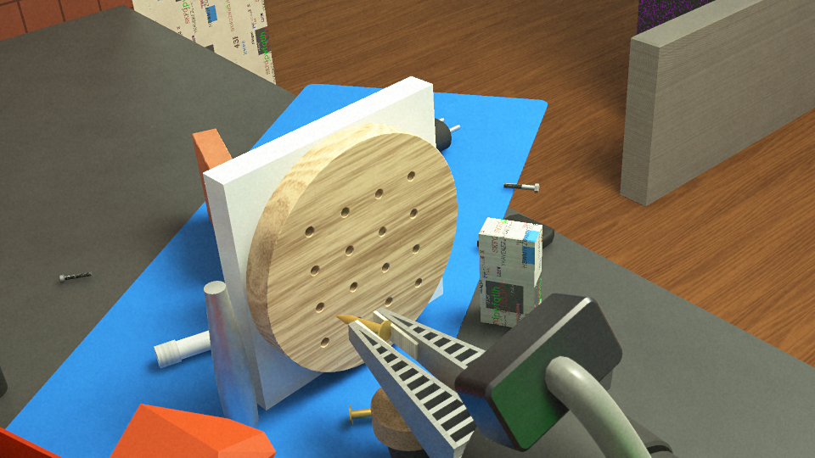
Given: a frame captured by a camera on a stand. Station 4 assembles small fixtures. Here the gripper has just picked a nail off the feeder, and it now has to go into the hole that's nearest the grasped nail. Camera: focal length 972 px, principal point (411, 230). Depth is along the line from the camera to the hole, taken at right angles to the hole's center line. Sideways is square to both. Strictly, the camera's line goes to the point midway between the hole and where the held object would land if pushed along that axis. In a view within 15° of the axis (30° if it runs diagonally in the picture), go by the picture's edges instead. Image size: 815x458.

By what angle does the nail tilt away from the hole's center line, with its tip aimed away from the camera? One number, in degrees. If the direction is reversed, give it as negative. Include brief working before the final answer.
If it were straight, the nail would be seen about 51° from end-on
It's seen about 54° from end-on
Its back end leans 54 - 51 = 3° further from the camera, so its tip points nearer to the camera
So: -3
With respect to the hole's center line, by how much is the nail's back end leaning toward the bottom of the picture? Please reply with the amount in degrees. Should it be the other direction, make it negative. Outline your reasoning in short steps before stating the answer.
Tip at (336, 316)
30 mm back along its center line: (380, 329)
If it were straight, that would be at (374, 339)
The difference has a component of 12.1 px toward the top of the picture
At about 1.93 px/mm, that's 12.1 / 1.93 = 6.3 mm
Its back end leans asin(6.3 / 30) = 12° that way, so its tip points toward the bottom of the picture
So: -12
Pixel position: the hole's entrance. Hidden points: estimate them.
(320, 307)
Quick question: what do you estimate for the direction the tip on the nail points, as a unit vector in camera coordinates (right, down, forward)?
[-0.81, -0.19, 0.55]
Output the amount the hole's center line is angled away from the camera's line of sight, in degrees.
49
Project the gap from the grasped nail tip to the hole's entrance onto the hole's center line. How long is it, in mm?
12.6 mm
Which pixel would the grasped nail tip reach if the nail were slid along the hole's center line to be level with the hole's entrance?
(321, 306)
